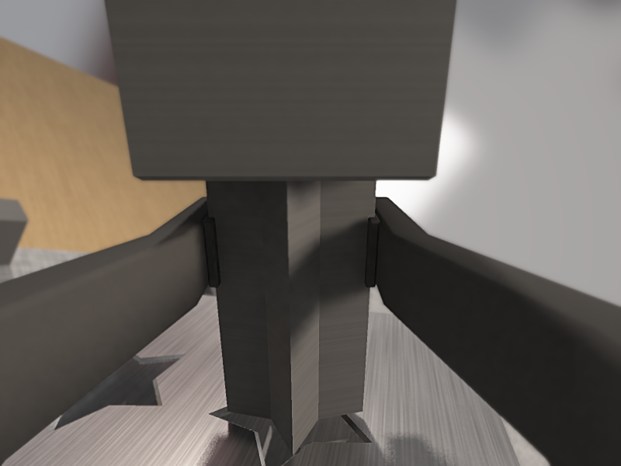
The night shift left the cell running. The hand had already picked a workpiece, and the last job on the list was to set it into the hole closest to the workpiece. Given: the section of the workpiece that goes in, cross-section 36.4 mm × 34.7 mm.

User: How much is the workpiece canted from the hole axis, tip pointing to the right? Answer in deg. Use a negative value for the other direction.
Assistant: 1

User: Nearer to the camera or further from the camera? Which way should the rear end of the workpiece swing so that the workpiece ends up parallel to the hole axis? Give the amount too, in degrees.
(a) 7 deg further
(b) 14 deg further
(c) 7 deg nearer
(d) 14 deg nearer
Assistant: a

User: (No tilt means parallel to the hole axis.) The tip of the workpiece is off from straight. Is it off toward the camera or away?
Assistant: away

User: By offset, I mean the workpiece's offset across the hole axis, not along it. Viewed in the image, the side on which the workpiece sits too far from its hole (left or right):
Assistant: Right

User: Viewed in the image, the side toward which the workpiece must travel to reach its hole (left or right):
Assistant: Left

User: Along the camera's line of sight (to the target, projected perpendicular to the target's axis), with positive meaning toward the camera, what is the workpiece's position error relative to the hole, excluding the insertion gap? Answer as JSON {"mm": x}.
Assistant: {"mm": -2.6}

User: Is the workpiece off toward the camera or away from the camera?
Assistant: away from the camera

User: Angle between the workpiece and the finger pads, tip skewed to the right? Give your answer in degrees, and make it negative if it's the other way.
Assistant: 0

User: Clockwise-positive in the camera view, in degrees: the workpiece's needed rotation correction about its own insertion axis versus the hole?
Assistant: 13°

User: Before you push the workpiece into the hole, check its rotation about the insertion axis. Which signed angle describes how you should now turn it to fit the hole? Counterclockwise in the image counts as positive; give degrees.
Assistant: -13°
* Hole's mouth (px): (293,409)
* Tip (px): (295,394)
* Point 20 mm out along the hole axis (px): (293,343)
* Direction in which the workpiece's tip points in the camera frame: [0.00, 0.94, 0.33]
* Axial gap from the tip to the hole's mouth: 2.6 mm
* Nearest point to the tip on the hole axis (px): (293,401)
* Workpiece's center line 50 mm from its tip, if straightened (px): (295,222)
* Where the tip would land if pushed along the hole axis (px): (295,402)
